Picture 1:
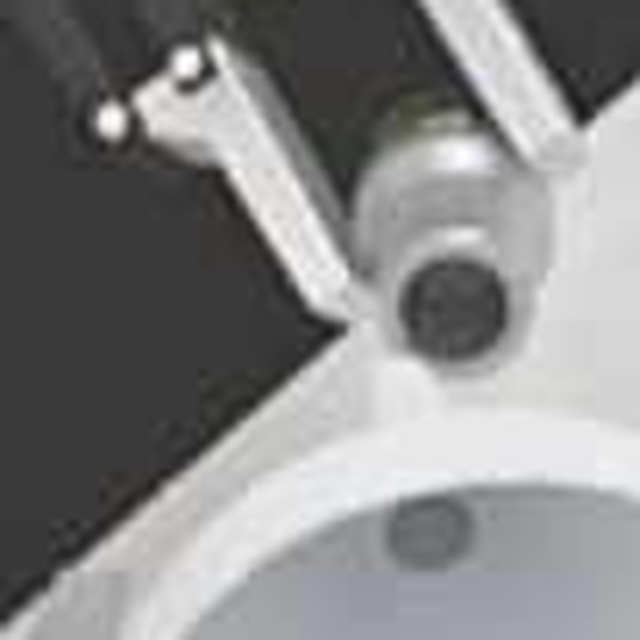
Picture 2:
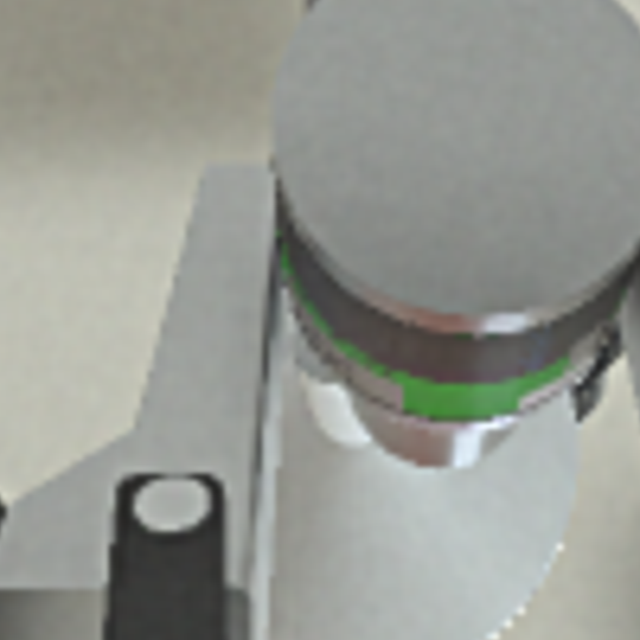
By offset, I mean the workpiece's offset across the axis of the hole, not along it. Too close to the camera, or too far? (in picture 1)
Too far.

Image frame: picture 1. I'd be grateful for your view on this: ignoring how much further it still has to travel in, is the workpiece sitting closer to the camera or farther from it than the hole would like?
farther

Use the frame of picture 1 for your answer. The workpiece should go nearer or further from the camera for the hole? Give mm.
Nearer, 10.1 mm.

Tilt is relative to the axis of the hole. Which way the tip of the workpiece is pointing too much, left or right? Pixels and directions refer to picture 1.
It points too much to the left.

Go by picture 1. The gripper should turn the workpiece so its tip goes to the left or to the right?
So the tip goes to the right.

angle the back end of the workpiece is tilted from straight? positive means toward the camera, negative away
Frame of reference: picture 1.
-2°

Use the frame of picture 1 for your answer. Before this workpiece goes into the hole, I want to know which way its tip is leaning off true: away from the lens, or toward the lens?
Toward the lens

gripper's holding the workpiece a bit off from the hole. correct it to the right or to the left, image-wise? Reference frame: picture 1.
to the right
